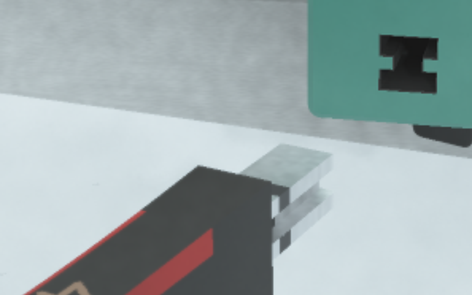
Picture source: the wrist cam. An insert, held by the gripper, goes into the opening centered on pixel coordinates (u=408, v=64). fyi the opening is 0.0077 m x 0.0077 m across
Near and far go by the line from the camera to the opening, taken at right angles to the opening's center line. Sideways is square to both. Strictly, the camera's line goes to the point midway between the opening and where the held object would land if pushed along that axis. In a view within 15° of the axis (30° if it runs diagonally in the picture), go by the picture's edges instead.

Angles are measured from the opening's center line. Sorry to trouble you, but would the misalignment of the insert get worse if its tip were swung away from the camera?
No
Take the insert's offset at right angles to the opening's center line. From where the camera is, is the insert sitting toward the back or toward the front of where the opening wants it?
back
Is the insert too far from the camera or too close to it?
Too far from the camera, by 7.4 mm.
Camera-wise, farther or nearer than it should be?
Farther
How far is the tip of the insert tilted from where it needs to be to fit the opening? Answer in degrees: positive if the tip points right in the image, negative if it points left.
+15°
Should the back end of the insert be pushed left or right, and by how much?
Right, 15°
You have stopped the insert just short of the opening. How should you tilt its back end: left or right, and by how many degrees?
Right, 15°
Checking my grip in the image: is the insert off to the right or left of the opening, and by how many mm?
Left, 5.3 mm
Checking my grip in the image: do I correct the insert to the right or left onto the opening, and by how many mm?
Right, 5.3 mm
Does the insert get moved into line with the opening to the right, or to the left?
right
